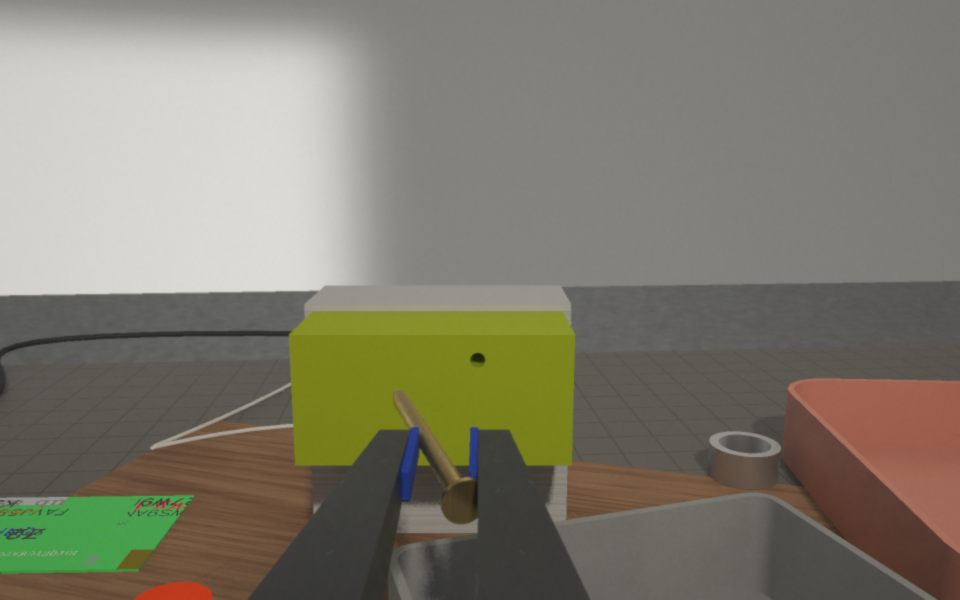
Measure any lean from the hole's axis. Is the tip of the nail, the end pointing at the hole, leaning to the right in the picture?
No
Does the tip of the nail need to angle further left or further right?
Further right
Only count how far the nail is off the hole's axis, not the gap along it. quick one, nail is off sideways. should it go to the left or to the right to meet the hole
to the right
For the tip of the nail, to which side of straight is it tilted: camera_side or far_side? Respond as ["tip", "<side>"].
["tip", "camera_side"]
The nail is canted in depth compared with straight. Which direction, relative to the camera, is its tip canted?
Toward the camera
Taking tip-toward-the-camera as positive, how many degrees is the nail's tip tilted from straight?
2 degrees
